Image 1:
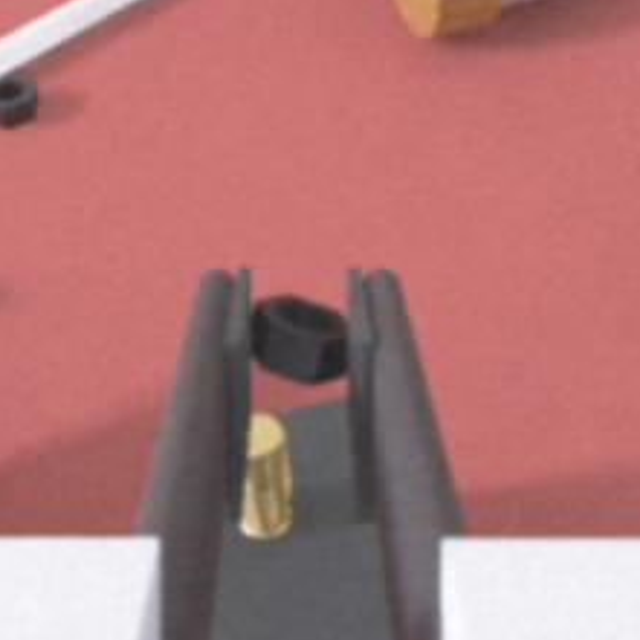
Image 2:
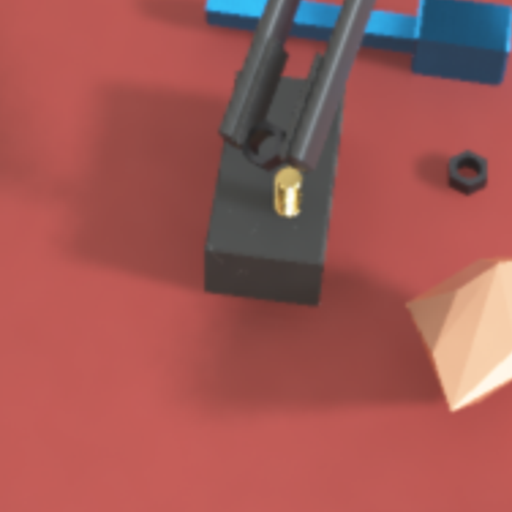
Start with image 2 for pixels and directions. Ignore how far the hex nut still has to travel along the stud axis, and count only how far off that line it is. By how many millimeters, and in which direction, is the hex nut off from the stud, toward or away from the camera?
1.1 mm away from the camera
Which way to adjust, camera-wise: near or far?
Near.
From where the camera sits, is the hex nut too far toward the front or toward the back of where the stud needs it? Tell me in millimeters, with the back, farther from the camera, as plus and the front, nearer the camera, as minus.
+1.1 mm
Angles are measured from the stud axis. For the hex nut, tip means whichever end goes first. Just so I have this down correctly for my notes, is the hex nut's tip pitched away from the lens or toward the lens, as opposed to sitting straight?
Away
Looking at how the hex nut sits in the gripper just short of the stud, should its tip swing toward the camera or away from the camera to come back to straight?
Its tip should swing 13° toward the camera.
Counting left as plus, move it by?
-4.4 mm
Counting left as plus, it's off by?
4.4 mm
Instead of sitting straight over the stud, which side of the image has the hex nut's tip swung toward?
Right
